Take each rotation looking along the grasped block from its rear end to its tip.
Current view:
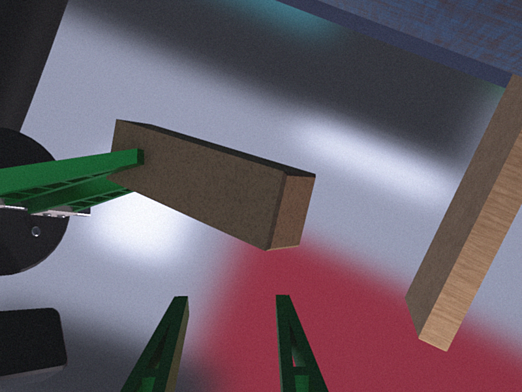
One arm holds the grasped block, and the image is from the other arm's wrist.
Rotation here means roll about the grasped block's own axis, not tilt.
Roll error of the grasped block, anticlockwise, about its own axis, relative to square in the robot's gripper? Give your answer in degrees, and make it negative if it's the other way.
-7.0
